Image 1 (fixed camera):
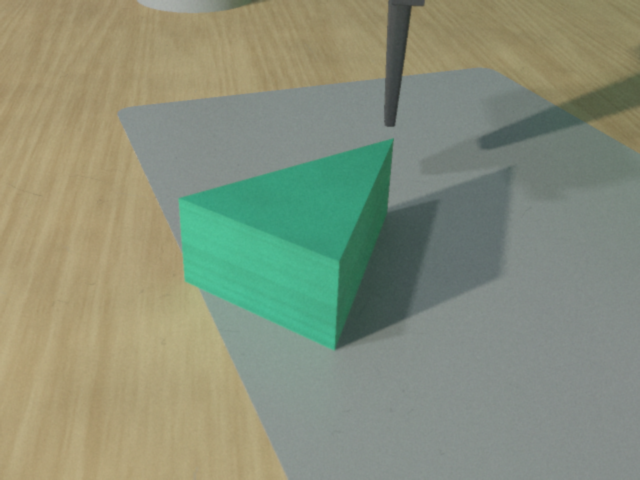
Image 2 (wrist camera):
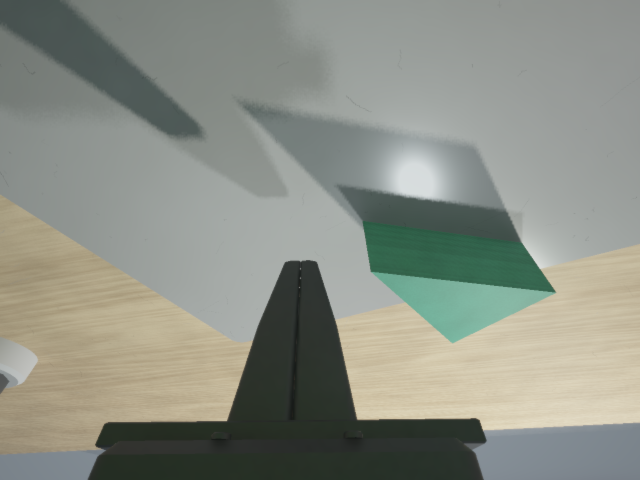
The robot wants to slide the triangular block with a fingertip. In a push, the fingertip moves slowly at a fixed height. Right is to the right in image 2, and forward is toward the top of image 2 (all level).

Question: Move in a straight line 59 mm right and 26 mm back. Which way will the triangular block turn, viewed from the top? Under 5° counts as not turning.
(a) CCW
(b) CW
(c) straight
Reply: b
